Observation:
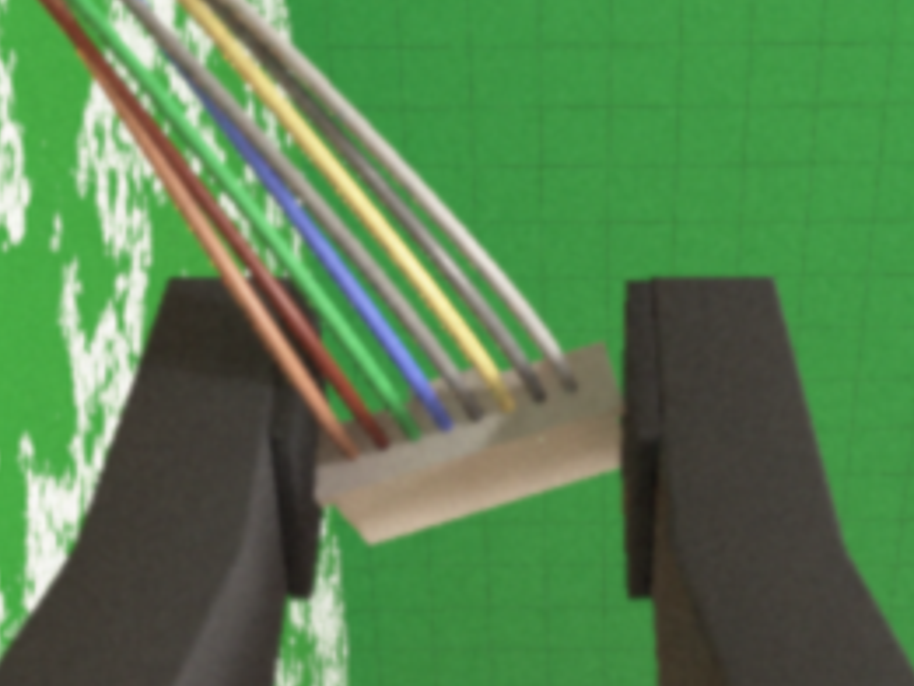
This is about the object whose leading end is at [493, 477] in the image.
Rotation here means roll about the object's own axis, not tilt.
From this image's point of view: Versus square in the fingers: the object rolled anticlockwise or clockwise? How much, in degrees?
anticlockwise, 16°

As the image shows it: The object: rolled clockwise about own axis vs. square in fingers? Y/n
no

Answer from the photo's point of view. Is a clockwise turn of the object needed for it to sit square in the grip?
yes

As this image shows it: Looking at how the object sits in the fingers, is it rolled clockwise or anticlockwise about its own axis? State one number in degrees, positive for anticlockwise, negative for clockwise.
16
